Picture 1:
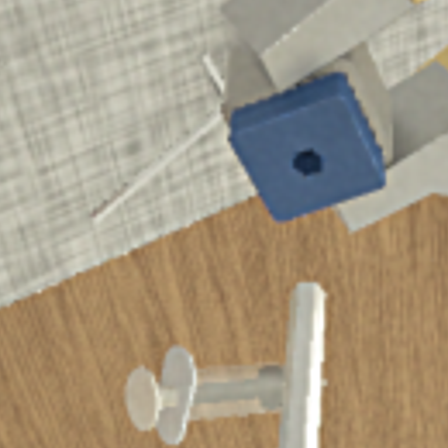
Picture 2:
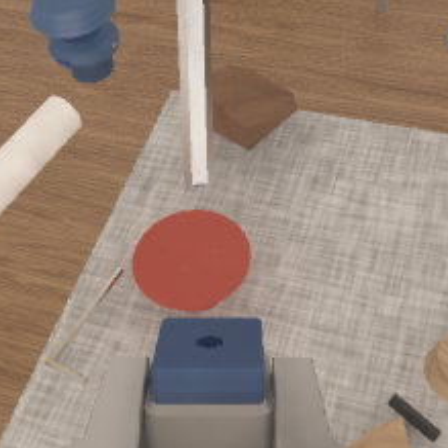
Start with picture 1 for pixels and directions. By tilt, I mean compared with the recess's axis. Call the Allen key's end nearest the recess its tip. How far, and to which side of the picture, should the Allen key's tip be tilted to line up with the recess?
2° to the left
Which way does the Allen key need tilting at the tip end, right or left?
Left
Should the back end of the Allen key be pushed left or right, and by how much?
Right, 2°
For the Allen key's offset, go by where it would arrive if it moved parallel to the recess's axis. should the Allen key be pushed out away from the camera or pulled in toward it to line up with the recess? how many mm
pulled in toward the camera, 1 mm
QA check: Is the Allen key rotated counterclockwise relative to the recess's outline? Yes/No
No
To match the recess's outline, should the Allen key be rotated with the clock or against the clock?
against
